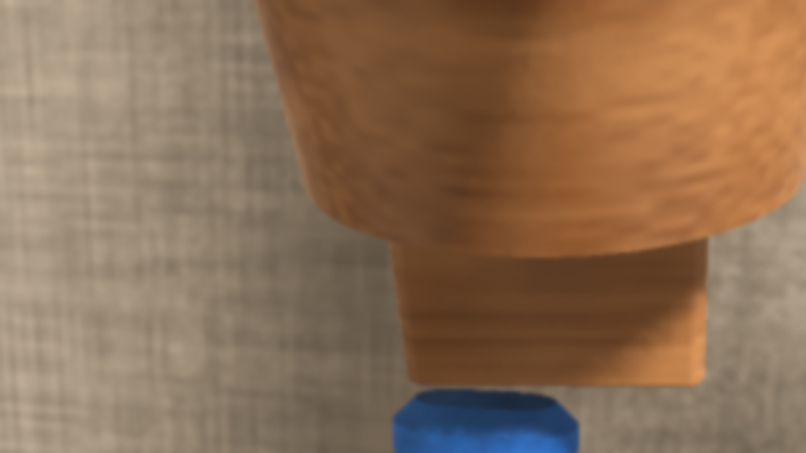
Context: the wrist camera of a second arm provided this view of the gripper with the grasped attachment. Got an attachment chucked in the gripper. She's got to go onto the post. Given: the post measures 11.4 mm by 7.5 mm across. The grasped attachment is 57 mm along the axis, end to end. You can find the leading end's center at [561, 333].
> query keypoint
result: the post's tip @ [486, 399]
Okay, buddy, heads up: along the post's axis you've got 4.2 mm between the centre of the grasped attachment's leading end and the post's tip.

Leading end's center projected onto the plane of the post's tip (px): [559, 403]

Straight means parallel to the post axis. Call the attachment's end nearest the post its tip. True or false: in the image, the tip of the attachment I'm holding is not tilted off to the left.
True

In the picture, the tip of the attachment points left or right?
right

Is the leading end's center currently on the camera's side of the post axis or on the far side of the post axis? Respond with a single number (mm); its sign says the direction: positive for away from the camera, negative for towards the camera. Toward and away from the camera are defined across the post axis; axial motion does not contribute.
-0.5

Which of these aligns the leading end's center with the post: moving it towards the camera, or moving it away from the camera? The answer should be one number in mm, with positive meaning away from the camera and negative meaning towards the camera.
0.5

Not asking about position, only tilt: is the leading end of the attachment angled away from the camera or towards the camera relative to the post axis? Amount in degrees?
Away, 18°

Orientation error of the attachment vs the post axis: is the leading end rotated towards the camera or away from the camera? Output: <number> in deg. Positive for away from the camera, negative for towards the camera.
18
